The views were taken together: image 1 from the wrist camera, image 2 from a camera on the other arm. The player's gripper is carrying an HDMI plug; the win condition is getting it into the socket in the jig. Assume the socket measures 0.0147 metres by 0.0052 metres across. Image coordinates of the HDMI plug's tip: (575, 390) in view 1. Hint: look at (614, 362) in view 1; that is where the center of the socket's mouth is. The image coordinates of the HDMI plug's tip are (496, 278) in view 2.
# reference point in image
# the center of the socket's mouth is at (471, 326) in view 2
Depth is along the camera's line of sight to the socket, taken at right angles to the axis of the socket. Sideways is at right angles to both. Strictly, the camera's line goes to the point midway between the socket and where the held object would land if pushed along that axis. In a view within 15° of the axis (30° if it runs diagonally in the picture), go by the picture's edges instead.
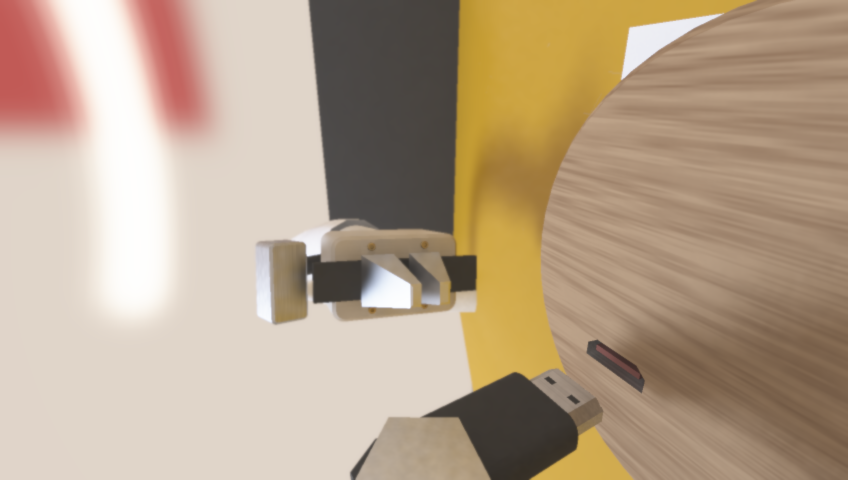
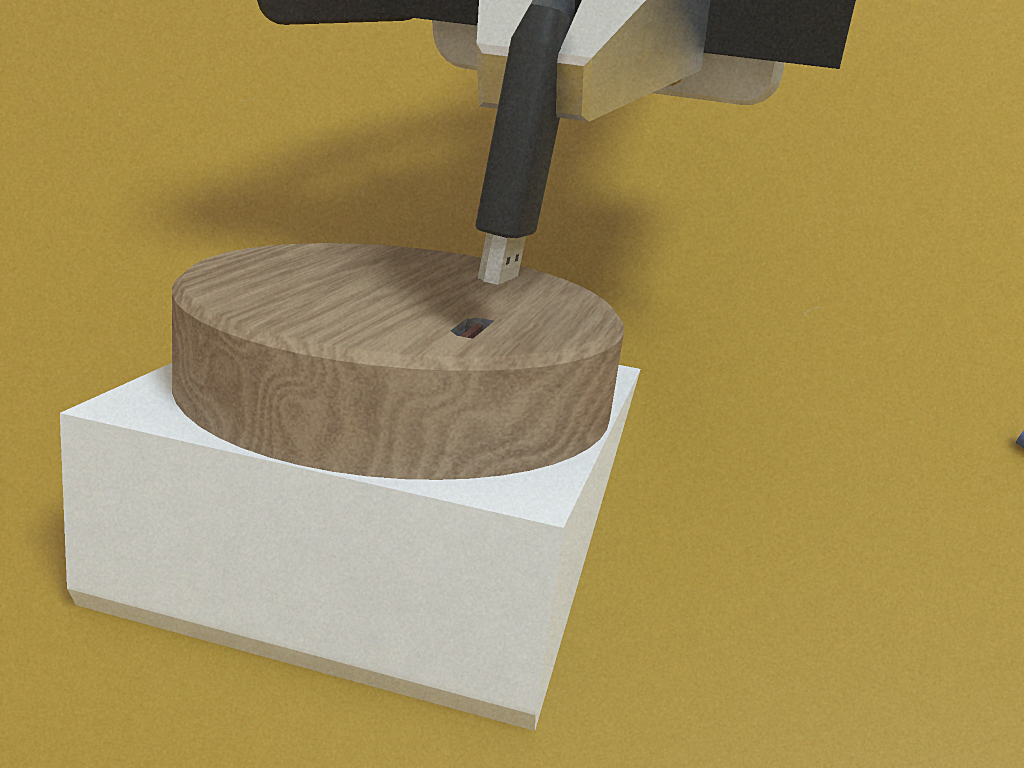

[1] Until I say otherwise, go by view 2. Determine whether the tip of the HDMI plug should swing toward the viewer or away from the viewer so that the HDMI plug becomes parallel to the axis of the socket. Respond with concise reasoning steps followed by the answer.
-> If it were straight, the HDMI plug would be seen about 77° from end-on
It's seen about 80° from end-on
Its back end leans 80 - 77 = 3° away from the viewer, so its tip points toward the viewer
Answer: away

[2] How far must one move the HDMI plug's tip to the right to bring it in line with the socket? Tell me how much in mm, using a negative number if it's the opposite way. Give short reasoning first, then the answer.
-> Tip at (496, 278), socket at (471, 326)
Gap along the axis ≈ 10.1 mm
Pushed straight in, it lands at (490, 330)
Its miss has a component of 19.5 px to the right
Scale that way ≈ 5.27 px/mm
Offset = 19.5 / 5.27 = 3.7 mm
Answer: -3.7

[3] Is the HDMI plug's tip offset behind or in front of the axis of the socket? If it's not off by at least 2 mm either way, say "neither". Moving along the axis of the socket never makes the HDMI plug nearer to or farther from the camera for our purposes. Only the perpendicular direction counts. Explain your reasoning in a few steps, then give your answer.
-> View 2: tip at (496, 278), socket at (471, 326)
View 1: tip at (575, 390), socket at (614, 362)
Let g be the gap along the axis, d the offset away from view 2's camera, and s the offset to the right in view 2
s ≈ 3.7 mm
In view 2 it looks 9.4 mm out along the axis: 0.96 g + 0.27 d = 9.4
In view 1 it looks 9.5 mm out along the axis: 0.74 g - 0.56 d + 0.38 s = 9.5
Solving: g = 10.1 mm, d = -1.1 mm
Answer: neither

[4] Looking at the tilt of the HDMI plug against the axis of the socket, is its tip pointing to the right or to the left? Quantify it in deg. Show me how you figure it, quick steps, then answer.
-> Tip at (496, 278)
30 mm back along its center line: (529, 114)
If it were straight, that would be at (515, 112)
The difference has a component of 14.5 px to the right
At about 5.66 px/mm, that's 14.5 / 5.66 = 2.6 mm
Its back end leans asin(2.6 / 30) = 5° that way, so its tip points to the left
Answer: 5° left
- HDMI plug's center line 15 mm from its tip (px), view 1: (520, 420)
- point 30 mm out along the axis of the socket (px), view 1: (497, 405)
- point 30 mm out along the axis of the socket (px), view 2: (488, 167)
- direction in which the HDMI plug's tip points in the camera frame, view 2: [-0.20, 0.94, 0.27]
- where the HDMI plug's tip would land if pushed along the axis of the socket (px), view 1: (610, 376)

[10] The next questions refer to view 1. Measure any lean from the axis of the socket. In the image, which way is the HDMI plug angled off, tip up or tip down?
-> Tip up
